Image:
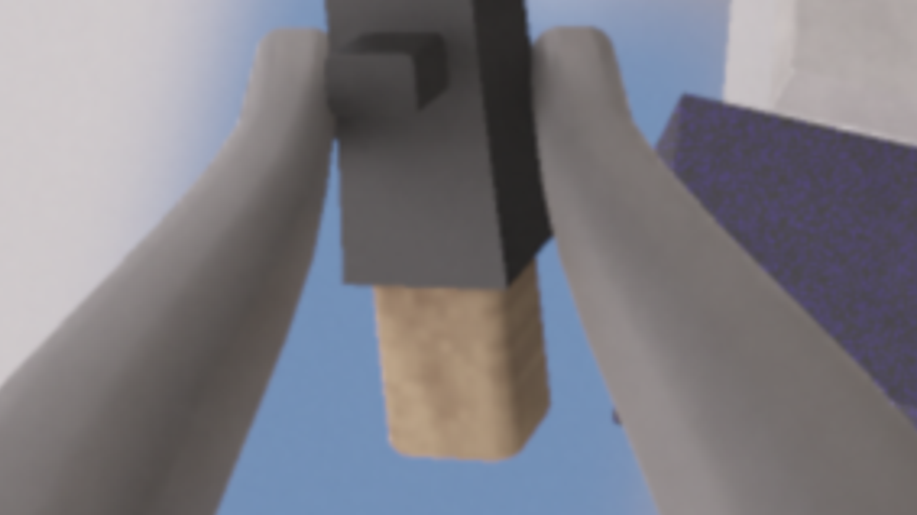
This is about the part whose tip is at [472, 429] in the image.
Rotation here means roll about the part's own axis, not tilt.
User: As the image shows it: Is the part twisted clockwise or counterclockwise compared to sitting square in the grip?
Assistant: Clockwise
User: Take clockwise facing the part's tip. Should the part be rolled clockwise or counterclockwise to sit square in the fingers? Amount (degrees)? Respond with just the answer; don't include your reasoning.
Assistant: 21° clockwise
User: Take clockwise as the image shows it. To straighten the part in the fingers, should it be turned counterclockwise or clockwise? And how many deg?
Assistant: 21° counterclockwise
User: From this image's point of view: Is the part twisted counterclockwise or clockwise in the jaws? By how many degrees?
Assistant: 21° clockwise
